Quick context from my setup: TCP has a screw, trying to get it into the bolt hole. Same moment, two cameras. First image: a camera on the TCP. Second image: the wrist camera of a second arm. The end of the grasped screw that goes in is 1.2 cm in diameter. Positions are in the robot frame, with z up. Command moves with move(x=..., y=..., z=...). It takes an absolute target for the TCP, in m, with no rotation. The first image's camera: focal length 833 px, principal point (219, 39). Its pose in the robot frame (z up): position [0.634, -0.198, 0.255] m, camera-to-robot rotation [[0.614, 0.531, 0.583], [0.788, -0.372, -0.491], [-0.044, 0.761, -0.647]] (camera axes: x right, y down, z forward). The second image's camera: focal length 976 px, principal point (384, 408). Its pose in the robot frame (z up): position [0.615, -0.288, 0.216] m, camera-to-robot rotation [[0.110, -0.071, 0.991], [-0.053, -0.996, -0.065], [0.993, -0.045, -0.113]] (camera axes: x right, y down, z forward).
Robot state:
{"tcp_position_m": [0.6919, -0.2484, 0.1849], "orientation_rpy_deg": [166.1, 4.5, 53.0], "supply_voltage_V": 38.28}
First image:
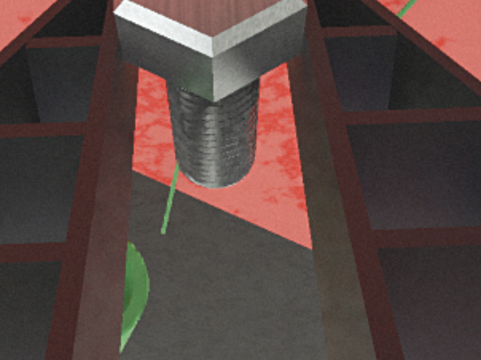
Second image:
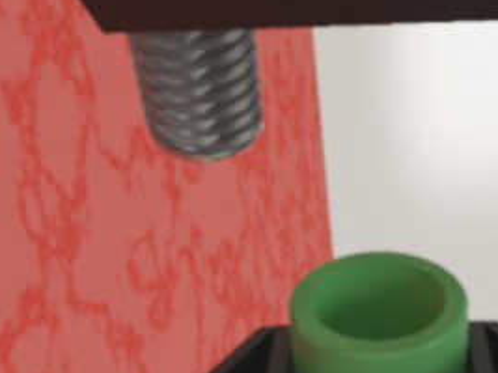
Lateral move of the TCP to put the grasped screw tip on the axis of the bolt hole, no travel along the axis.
move(x=0.6813, y=-0.2589, z=0.2029)
